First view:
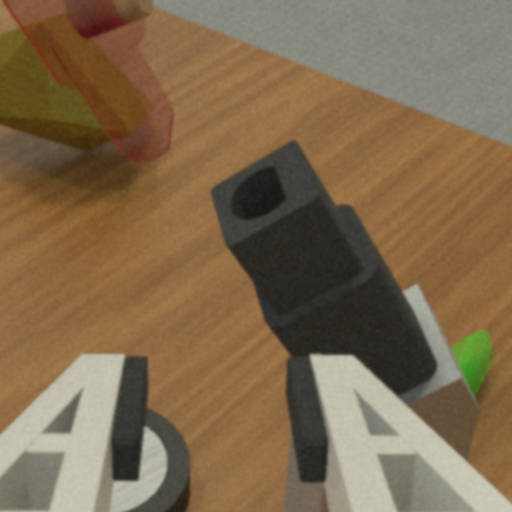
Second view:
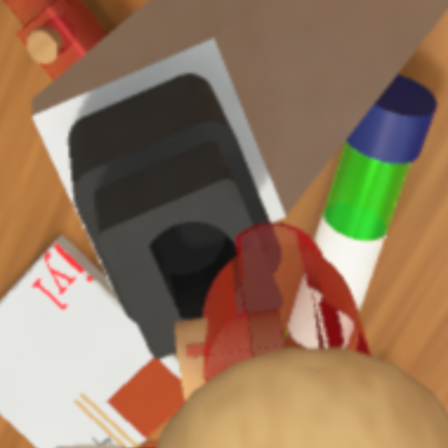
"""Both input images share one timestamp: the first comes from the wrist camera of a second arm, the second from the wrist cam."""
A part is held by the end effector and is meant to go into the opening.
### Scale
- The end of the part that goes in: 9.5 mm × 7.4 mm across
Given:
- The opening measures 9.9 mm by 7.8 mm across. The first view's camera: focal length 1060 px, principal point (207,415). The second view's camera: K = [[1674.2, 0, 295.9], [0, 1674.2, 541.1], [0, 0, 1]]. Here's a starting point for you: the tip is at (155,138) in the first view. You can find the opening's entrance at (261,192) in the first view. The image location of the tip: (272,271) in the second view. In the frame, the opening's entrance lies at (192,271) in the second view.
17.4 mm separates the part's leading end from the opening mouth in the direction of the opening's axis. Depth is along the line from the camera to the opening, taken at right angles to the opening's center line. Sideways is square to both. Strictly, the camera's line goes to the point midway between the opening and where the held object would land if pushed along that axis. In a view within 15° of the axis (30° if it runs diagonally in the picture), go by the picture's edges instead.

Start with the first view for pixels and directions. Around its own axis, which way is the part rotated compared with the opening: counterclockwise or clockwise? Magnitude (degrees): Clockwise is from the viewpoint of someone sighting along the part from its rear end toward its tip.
Clockwise, 15 degrees

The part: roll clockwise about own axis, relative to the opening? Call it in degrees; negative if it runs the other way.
+15

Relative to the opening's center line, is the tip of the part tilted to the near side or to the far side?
Far side

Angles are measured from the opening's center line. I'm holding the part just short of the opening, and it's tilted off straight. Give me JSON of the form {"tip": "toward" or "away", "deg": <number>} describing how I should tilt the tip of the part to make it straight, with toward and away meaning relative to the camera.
{"tip": "toward", "deg": 2}

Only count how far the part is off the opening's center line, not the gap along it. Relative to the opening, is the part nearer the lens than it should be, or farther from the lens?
Nearer

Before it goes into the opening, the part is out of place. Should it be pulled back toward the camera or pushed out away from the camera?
Pushed out

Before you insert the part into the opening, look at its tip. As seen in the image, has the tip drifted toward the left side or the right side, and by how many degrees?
The left side, 4 degrees
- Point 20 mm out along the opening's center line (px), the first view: (188,82)
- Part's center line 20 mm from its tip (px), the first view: (74,7)
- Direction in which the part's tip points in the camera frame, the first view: [0.42, 0.55, 0.72]
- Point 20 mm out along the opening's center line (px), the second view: (213,341)
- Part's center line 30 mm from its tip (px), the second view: (293,401)
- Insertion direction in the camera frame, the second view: [-0.14, -0.45, 0.88]
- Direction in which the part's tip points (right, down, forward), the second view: [-0.06, -0.45, 0.89]
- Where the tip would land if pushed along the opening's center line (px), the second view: (248,216)
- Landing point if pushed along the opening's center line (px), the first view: (221,229)

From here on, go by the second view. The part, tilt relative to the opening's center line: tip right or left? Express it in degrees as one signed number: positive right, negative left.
+5

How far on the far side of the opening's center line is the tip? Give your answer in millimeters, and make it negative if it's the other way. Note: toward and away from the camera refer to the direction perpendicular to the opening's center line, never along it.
-3

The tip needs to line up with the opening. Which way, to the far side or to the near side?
Far side
